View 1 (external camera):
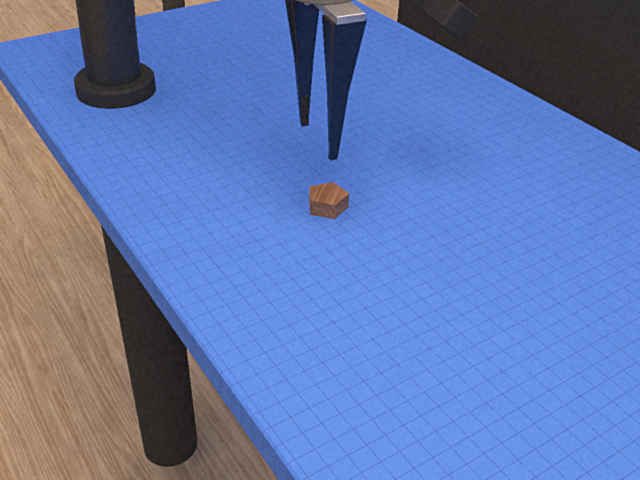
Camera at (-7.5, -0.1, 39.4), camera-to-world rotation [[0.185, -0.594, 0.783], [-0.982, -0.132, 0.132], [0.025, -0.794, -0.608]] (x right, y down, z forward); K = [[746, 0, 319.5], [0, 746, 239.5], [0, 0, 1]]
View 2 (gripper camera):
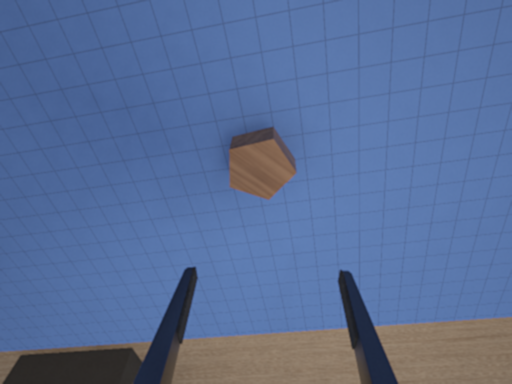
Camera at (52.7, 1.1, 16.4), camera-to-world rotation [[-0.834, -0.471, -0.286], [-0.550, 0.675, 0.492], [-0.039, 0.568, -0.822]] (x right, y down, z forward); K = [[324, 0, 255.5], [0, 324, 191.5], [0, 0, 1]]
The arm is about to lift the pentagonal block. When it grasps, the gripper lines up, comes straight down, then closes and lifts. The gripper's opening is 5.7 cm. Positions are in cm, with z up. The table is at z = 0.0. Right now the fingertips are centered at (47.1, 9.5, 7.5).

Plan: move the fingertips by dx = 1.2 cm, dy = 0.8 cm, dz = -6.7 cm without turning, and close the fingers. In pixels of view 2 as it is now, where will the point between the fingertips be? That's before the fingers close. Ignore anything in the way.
(243, 181)

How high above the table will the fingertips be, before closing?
0.8 cm

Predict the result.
It slips out as the fingers close.
